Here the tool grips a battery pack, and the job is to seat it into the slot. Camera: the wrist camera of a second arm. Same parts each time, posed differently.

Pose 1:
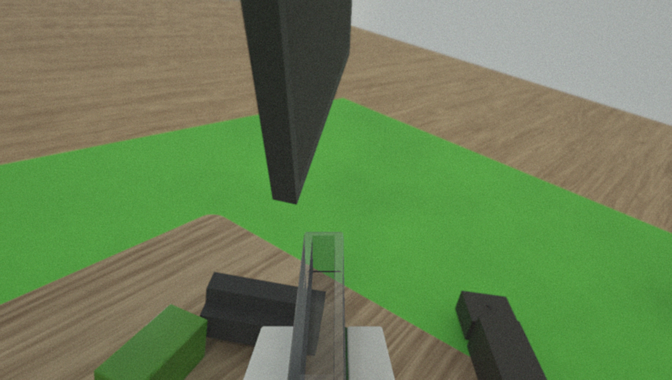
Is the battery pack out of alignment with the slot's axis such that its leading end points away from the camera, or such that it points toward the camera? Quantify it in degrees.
away, 30°

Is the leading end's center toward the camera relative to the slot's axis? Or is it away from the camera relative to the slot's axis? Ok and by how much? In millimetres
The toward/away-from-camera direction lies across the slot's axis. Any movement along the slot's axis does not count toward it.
away, 23 mm
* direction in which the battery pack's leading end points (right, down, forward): [-0.02, 0.57, 0.82]

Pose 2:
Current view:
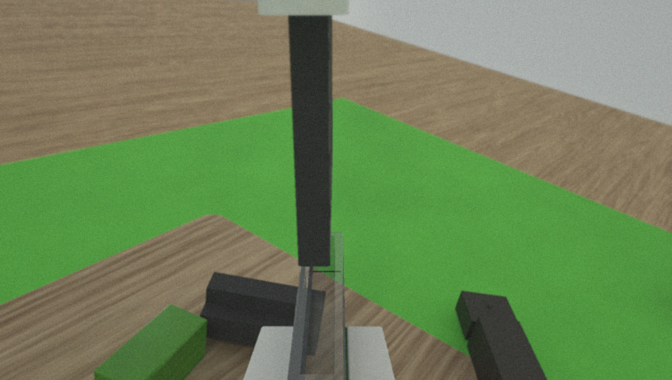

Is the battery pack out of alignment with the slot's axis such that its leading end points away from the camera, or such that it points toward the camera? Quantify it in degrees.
0°

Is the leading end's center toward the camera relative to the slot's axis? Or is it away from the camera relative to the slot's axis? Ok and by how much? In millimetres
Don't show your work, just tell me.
0 mm
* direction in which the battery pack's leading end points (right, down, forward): [0.00, 0.90, 0.43]

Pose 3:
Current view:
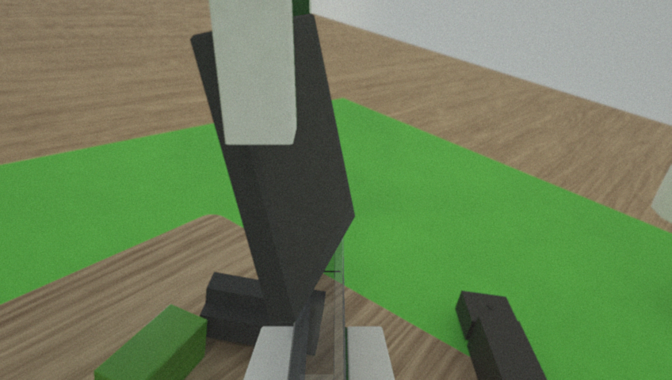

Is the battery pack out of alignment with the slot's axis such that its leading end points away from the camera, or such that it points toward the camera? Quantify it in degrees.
toward, 7°

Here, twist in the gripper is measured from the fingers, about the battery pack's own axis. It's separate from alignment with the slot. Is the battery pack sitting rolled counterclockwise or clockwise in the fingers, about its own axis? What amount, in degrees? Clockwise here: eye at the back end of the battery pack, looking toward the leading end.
clockwise, 15°

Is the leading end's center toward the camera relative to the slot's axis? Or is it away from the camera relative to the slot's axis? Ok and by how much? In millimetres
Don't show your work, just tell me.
away, 7 mm
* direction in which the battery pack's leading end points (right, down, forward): [0.20, 0.93, 0.32]

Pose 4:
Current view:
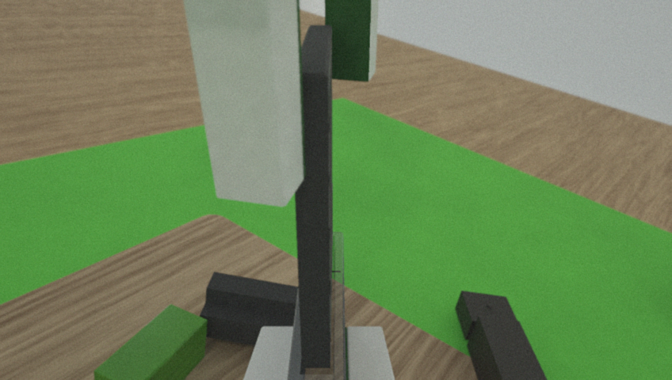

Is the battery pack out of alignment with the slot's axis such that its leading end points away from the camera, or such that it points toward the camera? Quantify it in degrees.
0°

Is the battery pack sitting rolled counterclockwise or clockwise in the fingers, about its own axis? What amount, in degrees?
counterclockwise, 14°

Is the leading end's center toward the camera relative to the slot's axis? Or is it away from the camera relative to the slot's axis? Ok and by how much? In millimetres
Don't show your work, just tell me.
0 mm
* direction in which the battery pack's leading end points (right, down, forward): [0.00, 0.90, 0.43]

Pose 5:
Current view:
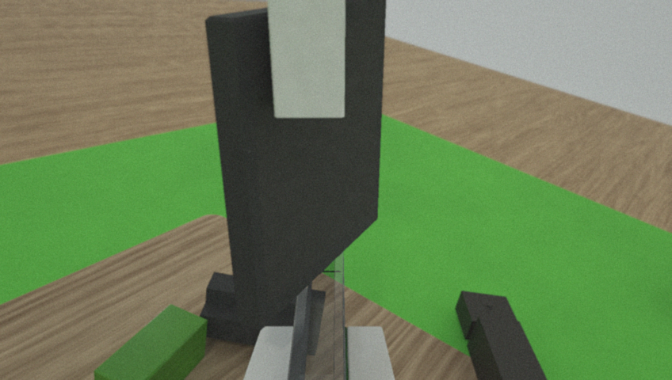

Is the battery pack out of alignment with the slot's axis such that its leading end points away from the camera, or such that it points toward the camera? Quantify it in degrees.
0°

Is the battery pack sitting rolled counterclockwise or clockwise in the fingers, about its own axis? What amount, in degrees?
clockwise, 30°

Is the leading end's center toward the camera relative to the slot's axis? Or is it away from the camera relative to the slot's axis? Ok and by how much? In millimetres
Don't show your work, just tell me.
0 mm
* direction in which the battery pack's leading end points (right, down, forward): [0.00, 0.90, 0.43]

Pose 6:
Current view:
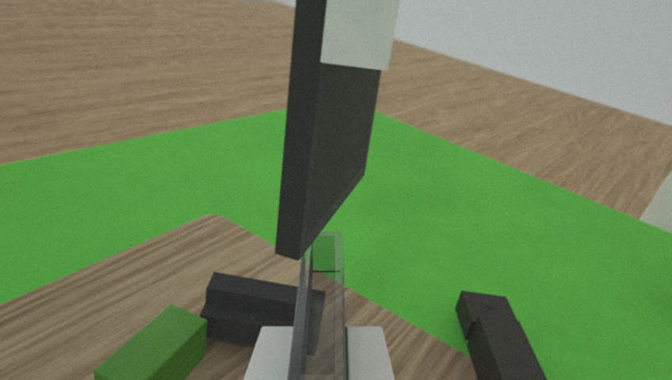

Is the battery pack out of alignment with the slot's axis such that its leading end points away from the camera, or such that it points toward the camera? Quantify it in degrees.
0°

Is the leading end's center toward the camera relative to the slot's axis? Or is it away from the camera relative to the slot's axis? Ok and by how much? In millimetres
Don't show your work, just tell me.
away, 15 mm
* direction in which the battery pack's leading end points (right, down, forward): [-0.12, 0.90, 0.43]

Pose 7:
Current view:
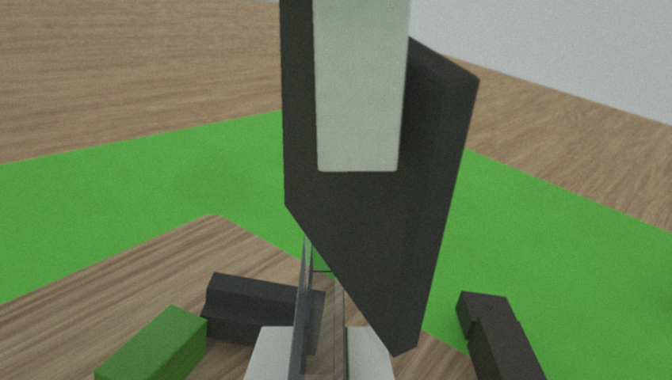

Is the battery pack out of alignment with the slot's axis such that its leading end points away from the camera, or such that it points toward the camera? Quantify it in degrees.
away, 12°

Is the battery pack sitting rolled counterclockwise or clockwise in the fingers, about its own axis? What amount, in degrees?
counterclockwise, 29°

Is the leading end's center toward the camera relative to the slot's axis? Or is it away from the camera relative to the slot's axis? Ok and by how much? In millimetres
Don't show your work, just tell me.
toward, 3 mm
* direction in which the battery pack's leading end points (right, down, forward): [-0.05, 0.79, 0.61]

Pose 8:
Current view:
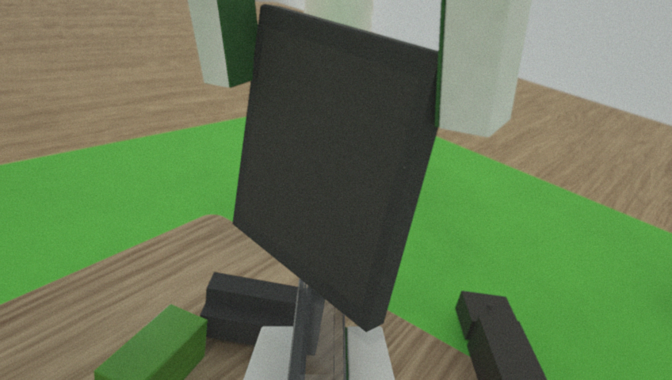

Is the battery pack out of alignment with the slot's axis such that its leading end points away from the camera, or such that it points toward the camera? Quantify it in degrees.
toward, 3°

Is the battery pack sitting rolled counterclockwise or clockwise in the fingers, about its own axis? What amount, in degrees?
clockwise, 10°

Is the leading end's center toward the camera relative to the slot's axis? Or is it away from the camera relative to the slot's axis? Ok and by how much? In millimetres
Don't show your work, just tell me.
away, 4 mm
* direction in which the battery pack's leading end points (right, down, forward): [-0.19, 0.91, 0.37]
